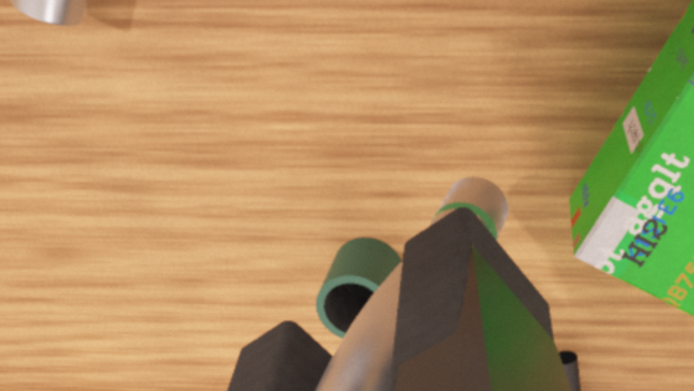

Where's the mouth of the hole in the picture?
(353, 309)

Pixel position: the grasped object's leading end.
(477, 204)

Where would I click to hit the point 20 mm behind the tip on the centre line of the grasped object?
(443, 275)

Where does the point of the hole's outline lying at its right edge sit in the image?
(383, 317)

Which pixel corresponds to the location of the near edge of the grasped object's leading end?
(485, 178)

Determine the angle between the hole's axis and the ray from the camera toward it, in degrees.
33

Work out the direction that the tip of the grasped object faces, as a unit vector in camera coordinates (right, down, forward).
[0.24, -0.63, 0.74]

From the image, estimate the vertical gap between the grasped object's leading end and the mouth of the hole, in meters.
0.001

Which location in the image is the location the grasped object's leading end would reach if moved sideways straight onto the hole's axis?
(352, 312)

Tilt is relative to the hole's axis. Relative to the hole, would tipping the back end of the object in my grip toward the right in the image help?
Yes

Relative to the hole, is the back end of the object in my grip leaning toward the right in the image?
No

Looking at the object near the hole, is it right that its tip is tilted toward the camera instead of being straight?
Yes

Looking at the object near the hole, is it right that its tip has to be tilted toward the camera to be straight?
No

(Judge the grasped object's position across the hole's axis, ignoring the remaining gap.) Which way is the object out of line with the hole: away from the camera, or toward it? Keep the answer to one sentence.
It is out of line toward the camera.

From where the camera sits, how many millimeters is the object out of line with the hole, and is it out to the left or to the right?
15 mm, to the right

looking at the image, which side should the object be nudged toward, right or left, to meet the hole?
left

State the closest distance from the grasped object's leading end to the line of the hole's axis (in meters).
0.030
